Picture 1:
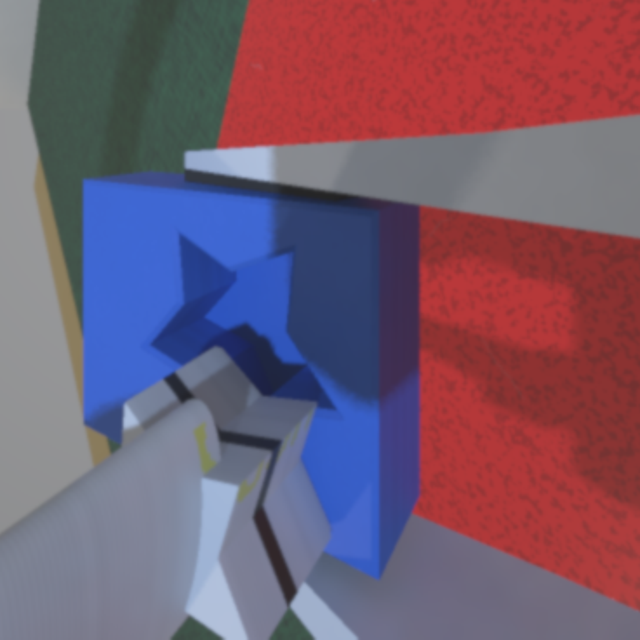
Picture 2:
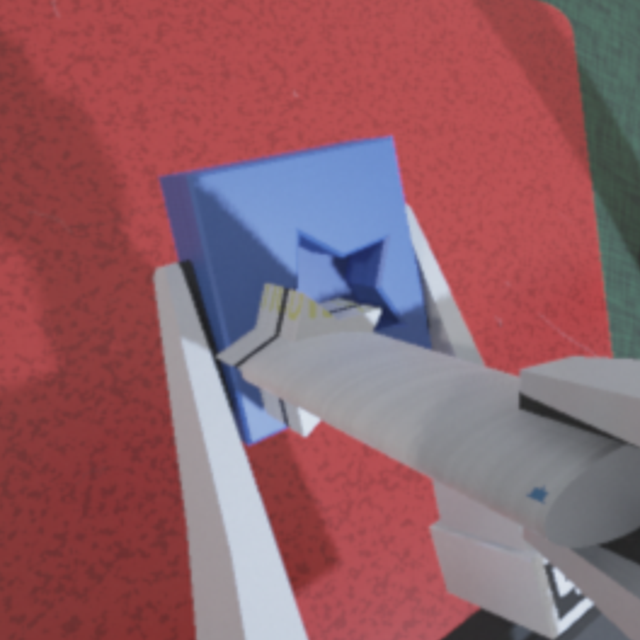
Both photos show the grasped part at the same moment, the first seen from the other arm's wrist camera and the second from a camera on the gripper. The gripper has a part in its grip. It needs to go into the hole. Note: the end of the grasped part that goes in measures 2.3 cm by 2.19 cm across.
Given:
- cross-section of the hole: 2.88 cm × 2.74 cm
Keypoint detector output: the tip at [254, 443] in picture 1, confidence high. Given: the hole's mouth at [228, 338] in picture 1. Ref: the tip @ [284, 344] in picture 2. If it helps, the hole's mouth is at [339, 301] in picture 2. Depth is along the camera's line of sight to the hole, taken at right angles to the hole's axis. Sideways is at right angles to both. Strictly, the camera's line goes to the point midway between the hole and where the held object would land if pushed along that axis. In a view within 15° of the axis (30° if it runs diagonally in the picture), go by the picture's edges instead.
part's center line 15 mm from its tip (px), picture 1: [173, 521]
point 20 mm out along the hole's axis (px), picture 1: [107, 410]
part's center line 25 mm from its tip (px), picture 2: [351, 370]
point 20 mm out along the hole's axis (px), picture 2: [394, 314]
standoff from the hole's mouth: 0 mm
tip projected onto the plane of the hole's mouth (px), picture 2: [284, 343]
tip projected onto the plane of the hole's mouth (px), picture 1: [255, 442]
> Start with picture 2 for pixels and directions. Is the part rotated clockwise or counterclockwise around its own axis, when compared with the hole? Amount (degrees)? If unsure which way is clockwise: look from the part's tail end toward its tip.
clockwise, 12°
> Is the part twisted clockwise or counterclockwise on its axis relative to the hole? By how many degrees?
clockwise, 12°
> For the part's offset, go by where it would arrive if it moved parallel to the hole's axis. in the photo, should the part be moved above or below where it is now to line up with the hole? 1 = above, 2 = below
1
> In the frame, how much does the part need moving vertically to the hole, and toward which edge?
10 mm, toward the top edge
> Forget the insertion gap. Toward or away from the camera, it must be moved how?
Away from the camera
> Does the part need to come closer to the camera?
No.
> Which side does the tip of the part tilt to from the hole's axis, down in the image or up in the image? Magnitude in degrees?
up, 1°
